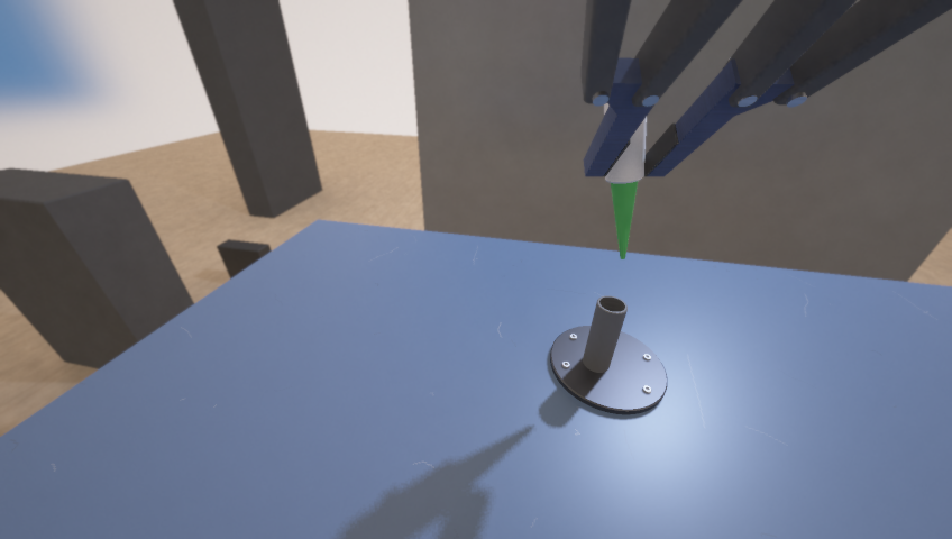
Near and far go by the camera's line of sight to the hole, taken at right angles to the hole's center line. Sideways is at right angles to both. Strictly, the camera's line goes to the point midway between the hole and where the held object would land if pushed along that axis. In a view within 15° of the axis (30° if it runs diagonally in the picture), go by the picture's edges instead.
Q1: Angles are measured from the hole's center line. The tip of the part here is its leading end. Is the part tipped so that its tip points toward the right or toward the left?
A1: Its tip points toward the right.
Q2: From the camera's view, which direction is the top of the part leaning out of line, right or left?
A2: Left
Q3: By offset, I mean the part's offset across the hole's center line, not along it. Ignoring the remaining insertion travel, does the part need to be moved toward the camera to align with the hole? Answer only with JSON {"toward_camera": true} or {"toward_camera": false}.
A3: {"toward_camera": true}
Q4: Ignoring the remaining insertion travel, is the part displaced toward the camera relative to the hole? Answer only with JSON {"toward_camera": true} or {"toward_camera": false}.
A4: {"toward_camera": false}
